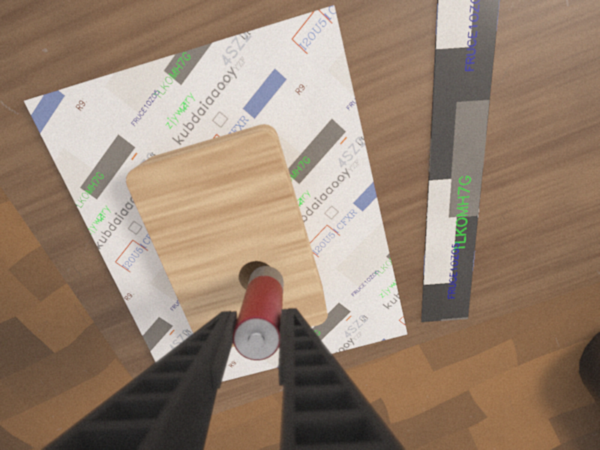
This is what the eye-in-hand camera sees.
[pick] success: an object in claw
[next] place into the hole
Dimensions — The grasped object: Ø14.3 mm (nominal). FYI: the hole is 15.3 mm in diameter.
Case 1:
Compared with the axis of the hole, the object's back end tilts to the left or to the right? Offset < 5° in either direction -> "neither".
neither
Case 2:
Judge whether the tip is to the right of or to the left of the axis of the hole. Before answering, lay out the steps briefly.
Tip at (266, 282), hole at (256, 277)
Gap along the axis ≈ 2.8 mm
Pushed straight in, it lands at (266, 279)
Its miss has a component of 10.2 px to the right
Scale that way ≈ 2.39 px/mm
Offset = 10.2 / 2.39 = 4.3 mm
So: right
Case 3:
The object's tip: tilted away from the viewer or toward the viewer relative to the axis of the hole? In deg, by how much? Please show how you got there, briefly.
If it were straight, the object would be seen about 29° from end-on
It's seen about 20° from end-on
Its back end leans 29 - 20 = 9° toward the viewer, so its tip points away from the viewer
So: away, 9°
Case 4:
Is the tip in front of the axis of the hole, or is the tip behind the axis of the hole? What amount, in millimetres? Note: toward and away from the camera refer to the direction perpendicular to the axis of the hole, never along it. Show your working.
Tip at (266, 282), hole at (256, 277)
Gap along the axis ≈ 2.8 mm
Pushed straight in, it lands at (266, 279)
Its miss has a component of 1.0 px away from the viewer
Scale that way ≈ 2.12 px/mm
Offset = 1.0 / 2.12 = 0.5 mm
So: behind, 0.5 mm
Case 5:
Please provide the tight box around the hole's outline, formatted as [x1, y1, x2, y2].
[238, 260, 274, 293]
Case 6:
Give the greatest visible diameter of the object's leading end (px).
35 px
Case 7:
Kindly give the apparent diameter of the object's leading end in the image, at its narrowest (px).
33 px
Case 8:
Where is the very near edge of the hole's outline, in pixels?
(258, 260)
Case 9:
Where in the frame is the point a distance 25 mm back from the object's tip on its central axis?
(262, 306)
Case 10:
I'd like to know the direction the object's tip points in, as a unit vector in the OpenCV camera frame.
[-0.02, -0.20, 0.98]
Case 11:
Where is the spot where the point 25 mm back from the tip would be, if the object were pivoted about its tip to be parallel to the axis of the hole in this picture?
(264, 316)
